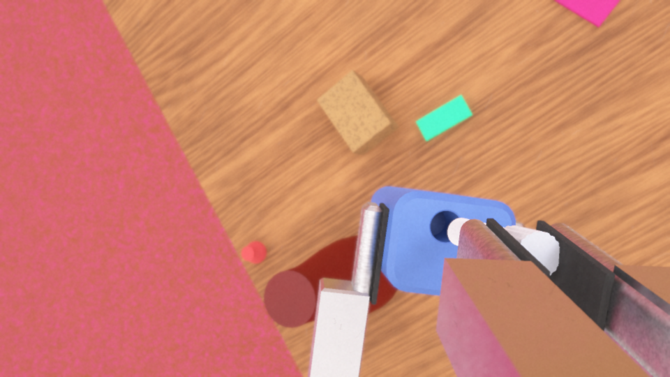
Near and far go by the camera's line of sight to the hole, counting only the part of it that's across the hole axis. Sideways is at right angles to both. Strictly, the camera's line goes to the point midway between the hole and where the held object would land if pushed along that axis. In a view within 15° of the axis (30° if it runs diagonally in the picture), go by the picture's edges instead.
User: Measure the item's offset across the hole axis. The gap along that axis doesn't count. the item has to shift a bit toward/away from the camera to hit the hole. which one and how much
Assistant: toward, 1.2 mm
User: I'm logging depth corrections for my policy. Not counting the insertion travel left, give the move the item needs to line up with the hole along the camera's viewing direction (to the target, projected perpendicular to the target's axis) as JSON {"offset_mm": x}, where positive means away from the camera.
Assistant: {"offset_mm": -1.2}
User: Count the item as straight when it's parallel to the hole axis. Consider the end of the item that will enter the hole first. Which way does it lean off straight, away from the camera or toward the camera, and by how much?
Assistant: Toward the camera, 5°
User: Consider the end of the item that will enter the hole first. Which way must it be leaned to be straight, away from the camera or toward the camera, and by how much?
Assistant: Away from the camera, 5°
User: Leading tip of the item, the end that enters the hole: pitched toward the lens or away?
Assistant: Toward the lens
